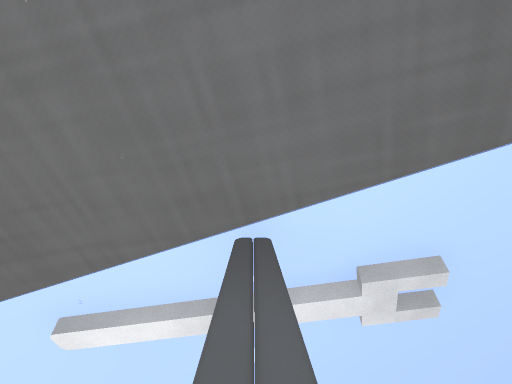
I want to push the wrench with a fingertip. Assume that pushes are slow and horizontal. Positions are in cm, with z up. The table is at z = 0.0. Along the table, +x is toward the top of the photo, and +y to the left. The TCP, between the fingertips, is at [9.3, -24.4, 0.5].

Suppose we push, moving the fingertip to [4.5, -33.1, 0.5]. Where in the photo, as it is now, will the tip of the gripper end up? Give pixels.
[439, 311]

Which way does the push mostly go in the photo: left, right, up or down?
right

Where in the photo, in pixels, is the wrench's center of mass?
[255, 310]

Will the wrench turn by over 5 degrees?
Yes.
